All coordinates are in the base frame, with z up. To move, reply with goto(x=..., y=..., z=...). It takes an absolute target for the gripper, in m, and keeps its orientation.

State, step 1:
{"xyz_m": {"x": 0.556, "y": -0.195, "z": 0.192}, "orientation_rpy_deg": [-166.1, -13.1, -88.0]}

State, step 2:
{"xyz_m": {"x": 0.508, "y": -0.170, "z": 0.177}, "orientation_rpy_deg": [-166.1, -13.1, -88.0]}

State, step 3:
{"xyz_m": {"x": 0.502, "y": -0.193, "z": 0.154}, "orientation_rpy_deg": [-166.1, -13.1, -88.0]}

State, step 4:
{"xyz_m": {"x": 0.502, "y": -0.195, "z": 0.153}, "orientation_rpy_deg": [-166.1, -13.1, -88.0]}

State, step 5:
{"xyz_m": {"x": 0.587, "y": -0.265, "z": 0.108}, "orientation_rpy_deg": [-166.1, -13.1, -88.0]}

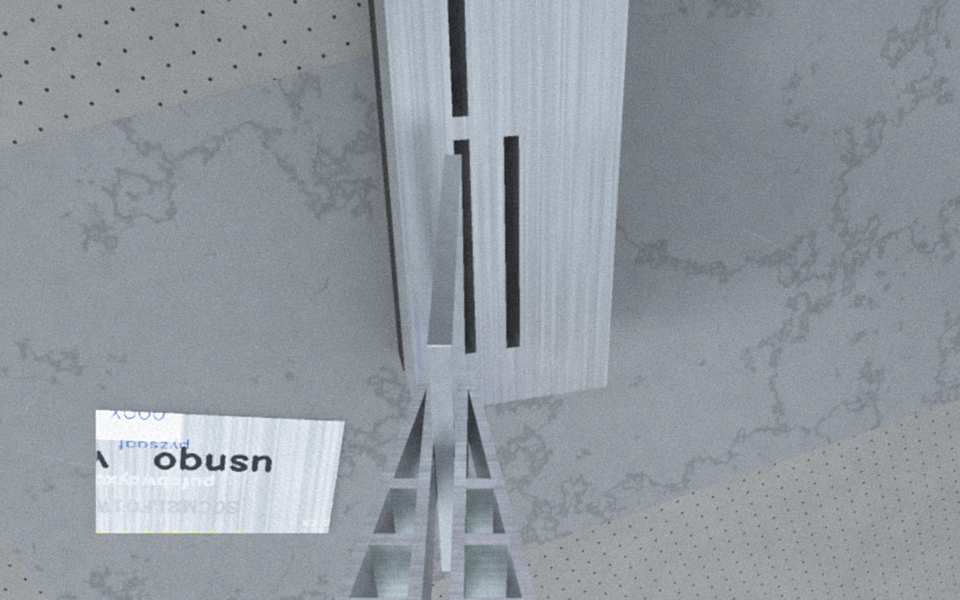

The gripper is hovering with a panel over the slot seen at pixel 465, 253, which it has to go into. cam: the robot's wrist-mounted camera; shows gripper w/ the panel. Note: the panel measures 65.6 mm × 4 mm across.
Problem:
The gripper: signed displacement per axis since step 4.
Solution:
{"x": 0.085, "y": -0.070, "z": -0.045}
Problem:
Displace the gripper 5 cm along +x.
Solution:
goto(x=0.637, y=-0.265, z=0.108)
